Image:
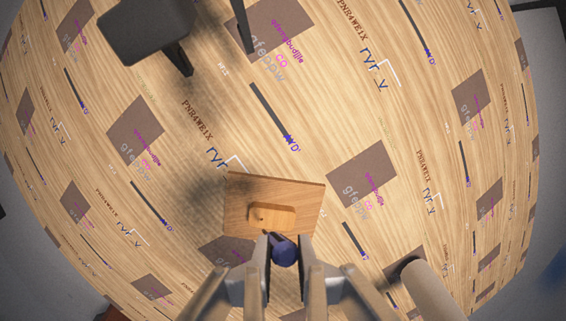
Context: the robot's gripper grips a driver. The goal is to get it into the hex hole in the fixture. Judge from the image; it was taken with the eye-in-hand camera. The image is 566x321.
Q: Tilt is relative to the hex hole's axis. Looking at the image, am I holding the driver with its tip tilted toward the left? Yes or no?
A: Yes
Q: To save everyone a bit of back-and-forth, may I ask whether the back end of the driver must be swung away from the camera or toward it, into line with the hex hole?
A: Away
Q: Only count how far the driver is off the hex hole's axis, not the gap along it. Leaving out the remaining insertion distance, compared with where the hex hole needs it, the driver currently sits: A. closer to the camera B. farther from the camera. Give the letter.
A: A
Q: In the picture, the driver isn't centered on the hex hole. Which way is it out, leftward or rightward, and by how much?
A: Rightward, 4.0 mm
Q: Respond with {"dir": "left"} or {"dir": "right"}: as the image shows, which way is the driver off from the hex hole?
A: {"dir": "right"}
